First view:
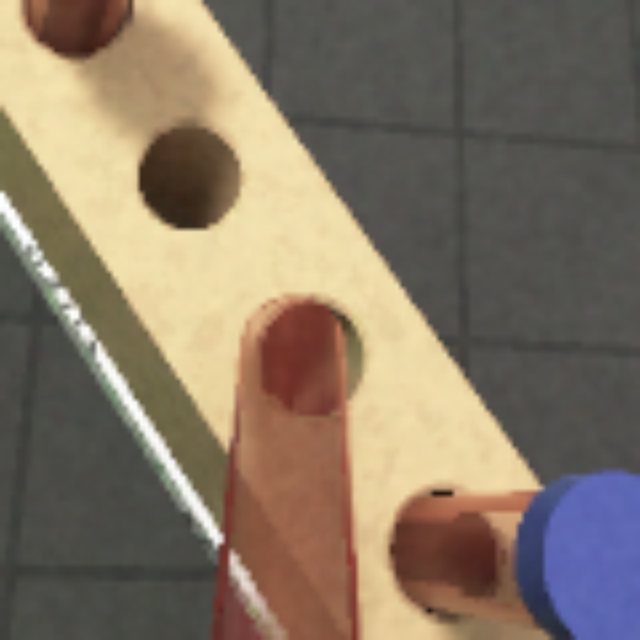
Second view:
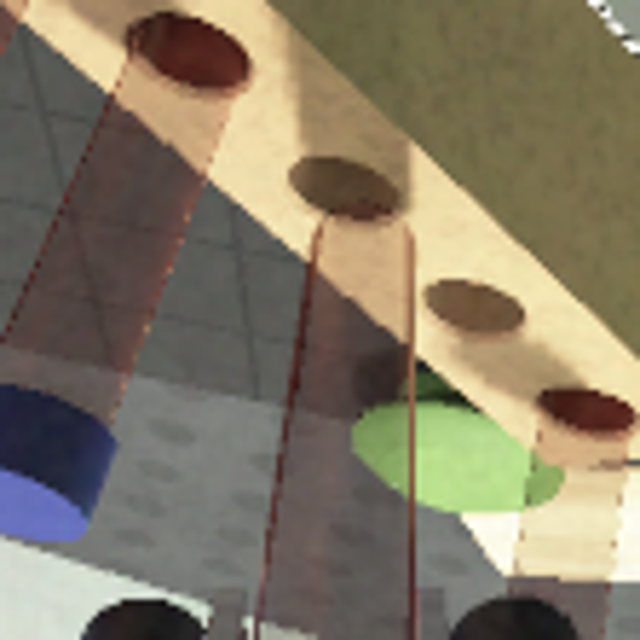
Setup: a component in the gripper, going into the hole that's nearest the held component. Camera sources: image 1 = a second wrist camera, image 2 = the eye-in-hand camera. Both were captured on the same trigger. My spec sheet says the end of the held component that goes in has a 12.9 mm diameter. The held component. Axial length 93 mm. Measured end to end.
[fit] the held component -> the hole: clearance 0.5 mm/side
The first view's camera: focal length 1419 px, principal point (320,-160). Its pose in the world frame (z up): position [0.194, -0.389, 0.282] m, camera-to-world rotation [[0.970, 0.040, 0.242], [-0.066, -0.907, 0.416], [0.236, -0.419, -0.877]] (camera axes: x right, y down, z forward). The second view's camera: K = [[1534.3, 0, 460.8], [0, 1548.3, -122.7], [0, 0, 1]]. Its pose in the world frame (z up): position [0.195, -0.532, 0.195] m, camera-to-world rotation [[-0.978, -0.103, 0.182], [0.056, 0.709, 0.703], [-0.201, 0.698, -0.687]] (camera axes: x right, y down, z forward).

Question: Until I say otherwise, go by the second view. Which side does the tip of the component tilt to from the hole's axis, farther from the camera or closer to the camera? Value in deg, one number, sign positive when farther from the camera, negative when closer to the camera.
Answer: +34
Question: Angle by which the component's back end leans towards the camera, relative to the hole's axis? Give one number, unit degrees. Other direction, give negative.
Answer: +34
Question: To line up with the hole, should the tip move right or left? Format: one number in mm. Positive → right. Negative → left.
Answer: -4.4
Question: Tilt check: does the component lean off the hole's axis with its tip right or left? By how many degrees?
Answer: left, 5°
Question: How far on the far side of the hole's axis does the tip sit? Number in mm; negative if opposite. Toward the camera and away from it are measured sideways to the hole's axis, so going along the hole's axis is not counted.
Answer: +0.4
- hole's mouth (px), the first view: (314,357)
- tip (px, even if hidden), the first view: (292,341)
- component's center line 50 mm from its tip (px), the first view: (286,606)
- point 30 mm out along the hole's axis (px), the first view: (378,330)
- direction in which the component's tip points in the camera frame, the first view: [-0.01, -0.12, 0.99]
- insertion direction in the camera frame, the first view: [-0.24, 0.42, 0.88]
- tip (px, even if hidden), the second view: (363,248)
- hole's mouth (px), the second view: (341,194)
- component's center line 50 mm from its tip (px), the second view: (343,509)
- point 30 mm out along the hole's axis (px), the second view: (271,426)
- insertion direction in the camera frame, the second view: [0.20, -0.70, 0.69]
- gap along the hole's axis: 6.0 mm
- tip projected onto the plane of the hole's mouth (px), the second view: (375,205)
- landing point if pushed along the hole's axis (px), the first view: (282,346)
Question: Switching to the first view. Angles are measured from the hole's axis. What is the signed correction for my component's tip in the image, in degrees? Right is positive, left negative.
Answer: -11°
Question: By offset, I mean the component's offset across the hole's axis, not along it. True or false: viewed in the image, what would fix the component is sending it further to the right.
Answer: True
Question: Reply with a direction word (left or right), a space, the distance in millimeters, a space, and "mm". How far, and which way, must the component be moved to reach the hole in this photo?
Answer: right 4.3 mm
